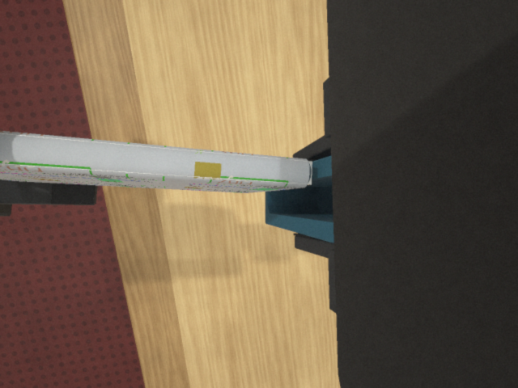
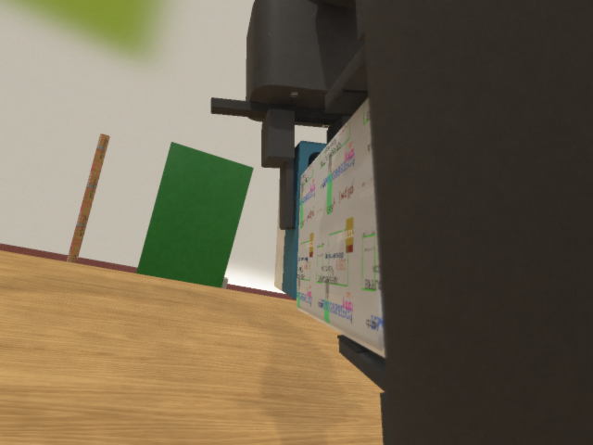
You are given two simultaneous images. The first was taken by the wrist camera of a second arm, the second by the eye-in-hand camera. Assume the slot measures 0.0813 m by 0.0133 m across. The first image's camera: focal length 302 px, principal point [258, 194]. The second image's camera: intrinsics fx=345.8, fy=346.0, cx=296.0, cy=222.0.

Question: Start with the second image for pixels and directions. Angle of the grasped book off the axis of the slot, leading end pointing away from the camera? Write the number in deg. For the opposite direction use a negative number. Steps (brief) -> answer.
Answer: Leading end at [305, 239]
50 mm back along its center line: [333, 230]
If it were straight, that would be at [338, 238]
The difference has a component of 3.6 px nearer to the camera
At about 2.21 px/mm, that's 3.6 / 2.21 = 1.6 mm
Its tail end leans asin(1.6 / 50) = 2° that way, so its leading end points further from the camera
Answer: 2
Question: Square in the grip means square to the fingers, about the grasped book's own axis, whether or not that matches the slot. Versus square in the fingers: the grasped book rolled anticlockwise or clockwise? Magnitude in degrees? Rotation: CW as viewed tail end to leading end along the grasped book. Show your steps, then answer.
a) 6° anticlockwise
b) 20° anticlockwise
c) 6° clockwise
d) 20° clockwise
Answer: Across its leading end, its midline runs from [303, 307] to [307, 175]
Square in the fingers, that would run from [310, 307] to [301, 174]
So it's rolled about 6° clockwise
Answer: c
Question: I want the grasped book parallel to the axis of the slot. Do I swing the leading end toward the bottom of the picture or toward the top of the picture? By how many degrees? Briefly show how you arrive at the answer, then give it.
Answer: Leading end at [305, 239]
50 mm back along its center line: [333, 230]
If it were straight, that would be at [338, 238]
The difference has a component of 8.5 px toward the top of the picture
At about 2.36 px/mm, that's 8.5 / 2.36 = 3.6 mm
Its tail end leans asin(3.6 / 50) = 4° that way, so its leading end points toward the bottom of the picture
Answer: Up, 4°
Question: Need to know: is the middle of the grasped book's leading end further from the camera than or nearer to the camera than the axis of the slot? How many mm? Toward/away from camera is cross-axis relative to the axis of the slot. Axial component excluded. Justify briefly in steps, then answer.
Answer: The second image: leading end at [305, 239], slot at [316, 219]
The first image: leading end at [270, 180], slot at [295, 199]
Let g be the gap along the axis, d the offset away from the second image's camera, and s the offset downward in the second image
s ≈ 10.5 mm
In the second image it looks -8.4 mm out along the axis: 0.31 g + 0.95 d - 0.08 s = -8.4
In the first image it looks 10.3 mm out along the axis: 0.94 g - 0.07 d + 0.34 s = 10.3
Solving: g = 6.4 mm, d = -10.0 mm
Answer: Nearer, 10.0 mm
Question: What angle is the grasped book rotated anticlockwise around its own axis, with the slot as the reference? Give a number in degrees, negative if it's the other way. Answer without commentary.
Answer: 0
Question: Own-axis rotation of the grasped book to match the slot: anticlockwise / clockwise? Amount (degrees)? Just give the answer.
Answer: 0°
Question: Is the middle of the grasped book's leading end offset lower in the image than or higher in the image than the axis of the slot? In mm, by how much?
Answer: Lower, 10.5 mm
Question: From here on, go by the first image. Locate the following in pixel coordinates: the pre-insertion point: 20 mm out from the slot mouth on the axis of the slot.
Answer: [243, 199]
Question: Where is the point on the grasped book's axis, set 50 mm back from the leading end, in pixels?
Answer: [140, 172]
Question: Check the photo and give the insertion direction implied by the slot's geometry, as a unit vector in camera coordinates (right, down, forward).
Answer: [0.97, 0.00, 0.23]
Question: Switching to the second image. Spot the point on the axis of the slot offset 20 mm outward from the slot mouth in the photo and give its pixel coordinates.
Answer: [327, 217]
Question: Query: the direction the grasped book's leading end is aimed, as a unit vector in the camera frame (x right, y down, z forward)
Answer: [-0.21, 0.13, 0.97]
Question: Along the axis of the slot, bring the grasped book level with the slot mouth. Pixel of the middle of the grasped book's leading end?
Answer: [302, 239]
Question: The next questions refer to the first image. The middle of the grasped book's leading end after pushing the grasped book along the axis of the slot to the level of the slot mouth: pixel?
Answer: [285, 181]
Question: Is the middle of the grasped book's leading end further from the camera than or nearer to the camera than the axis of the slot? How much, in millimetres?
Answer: Further, 12.6 mm
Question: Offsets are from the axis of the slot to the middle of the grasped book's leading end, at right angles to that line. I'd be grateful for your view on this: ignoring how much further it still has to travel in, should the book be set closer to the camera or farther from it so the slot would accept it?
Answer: closer
